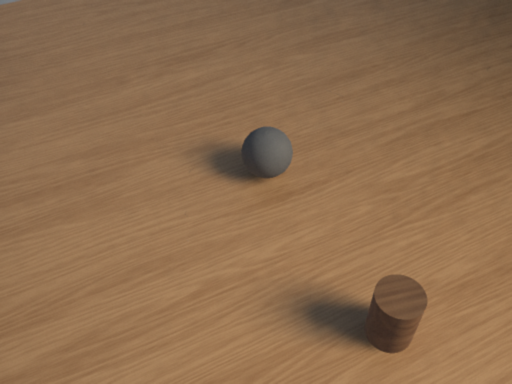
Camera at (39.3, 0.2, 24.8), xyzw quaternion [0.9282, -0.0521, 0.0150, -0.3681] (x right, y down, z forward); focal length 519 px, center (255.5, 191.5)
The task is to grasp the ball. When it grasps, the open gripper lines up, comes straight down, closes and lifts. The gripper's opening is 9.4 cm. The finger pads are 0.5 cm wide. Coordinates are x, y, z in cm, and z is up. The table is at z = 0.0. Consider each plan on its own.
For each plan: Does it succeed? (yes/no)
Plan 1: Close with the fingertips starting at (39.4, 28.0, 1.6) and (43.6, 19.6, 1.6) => no
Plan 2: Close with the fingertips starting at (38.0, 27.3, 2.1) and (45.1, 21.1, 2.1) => no
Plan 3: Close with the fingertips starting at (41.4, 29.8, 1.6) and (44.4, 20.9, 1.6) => yes
